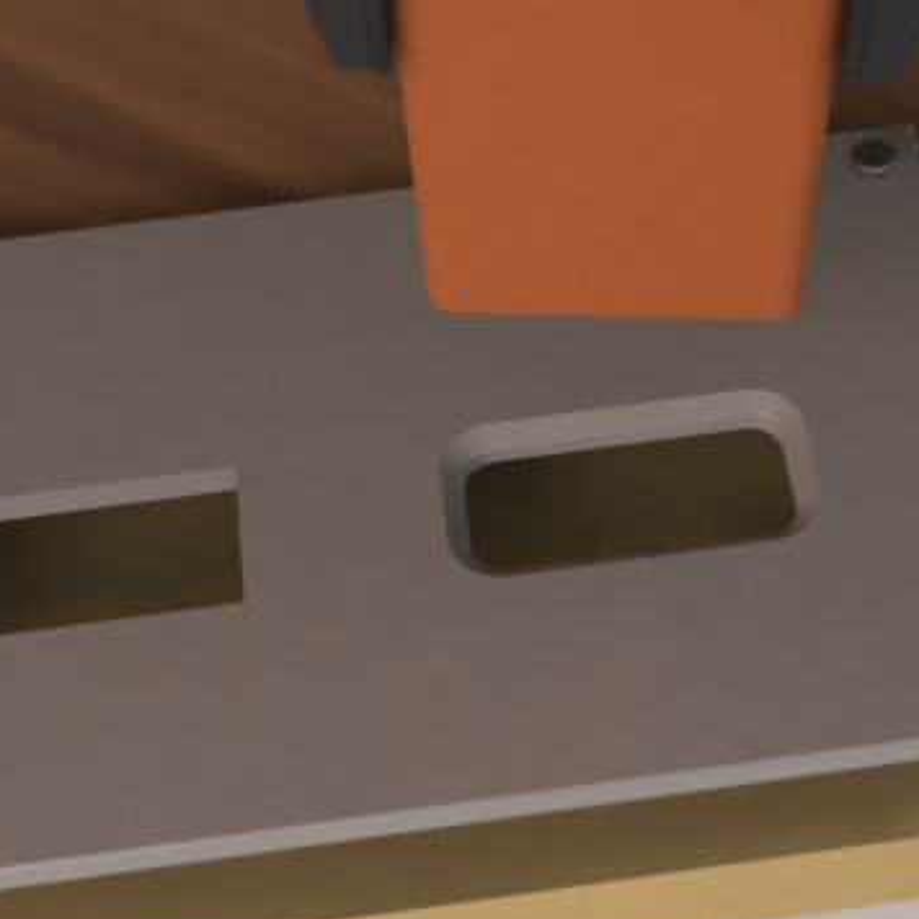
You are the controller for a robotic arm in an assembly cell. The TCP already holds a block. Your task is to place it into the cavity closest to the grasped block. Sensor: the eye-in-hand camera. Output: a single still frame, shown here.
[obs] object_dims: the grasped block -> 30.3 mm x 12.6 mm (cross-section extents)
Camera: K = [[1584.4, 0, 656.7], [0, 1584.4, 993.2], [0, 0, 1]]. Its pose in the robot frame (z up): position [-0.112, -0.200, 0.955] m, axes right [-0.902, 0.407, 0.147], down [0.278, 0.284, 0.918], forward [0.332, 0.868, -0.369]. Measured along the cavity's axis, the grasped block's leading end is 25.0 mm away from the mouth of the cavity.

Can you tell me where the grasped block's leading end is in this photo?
[615, 263]

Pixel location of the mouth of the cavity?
[628, 480]

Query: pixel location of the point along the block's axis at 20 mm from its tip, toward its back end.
[617, 30]

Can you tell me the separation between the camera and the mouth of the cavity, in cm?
16.0 cm

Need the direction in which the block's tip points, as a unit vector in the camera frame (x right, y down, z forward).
[-0.03, 0.40, 0.92]

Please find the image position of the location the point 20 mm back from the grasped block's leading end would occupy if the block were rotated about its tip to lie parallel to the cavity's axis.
[602, 35]

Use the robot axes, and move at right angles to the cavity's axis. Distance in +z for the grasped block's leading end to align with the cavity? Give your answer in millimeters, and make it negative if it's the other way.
1.3

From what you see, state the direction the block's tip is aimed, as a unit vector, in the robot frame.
[0.44, 0.90, 0.02]

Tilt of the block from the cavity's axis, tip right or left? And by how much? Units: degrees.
Left, 3°

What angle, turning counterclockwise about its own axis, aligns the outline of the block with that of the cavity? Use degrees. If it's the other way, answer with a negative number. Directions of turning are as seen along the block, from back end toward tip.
8

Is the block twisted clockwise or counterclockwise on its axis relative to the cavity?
Clockwise

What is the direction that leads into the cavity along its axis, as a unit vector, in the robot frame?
[0.39, 0.92, 0.00]

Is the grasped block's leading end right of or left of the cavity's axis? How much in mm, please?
Left, 0.1 mm

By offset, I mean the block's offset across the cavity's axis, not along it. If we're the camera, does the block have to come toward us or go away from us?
toward us

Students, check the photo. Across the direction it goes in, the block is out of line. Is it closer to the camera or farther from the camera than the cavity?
Farther

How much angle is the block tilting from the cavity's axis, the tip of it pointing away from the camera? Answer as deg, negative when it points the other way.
-1
